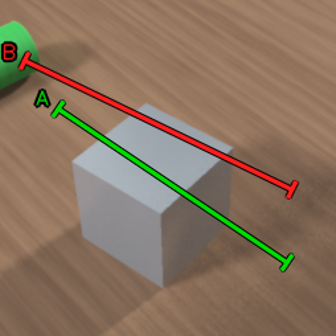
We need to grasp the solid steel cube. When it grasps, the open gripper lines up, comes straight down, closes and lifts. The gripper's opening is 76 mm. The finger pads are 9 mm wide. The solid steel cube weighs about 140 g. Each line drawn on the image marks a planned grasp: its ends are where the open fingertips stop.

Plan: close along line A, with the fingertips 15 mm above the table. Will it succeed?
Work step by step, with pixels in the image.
Open fingertips: (58, 108) and (287, 262)
Way in: clear.
The fingers overlap it by 11 mm from their tips.
Width at the pads: 26 mm
Once gripped, the pads press on it about 5° from head-on.
Weight: about 140 g
Center of mass: (154, 194), 4 mm horizontally from the middle of where it's gripped
The pads can hold that.
Answer: Yes
